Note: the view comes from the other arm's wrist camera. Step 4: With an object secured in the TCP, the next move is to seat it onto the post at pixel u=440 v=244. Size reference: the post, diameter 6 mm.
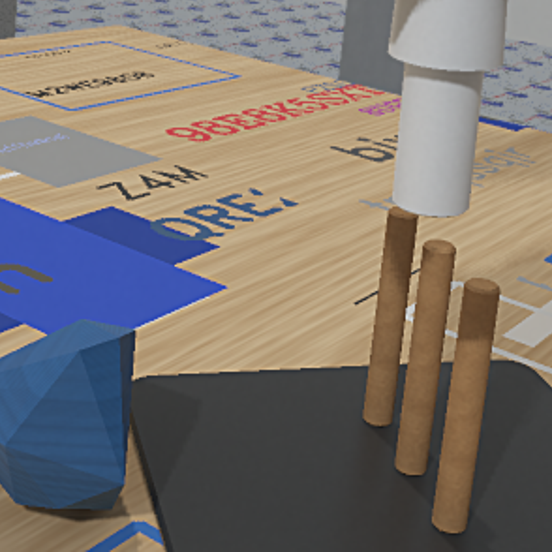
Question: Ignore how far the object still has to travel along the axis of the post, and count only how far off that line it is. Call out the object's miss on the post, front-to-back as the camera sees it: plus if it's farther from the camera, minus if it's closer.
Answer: -50.8 mm

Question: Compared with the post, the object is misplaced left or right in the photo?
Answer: Left

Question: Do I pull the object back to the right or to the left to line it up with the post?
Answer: right

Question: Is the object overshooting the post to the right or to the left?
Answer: left
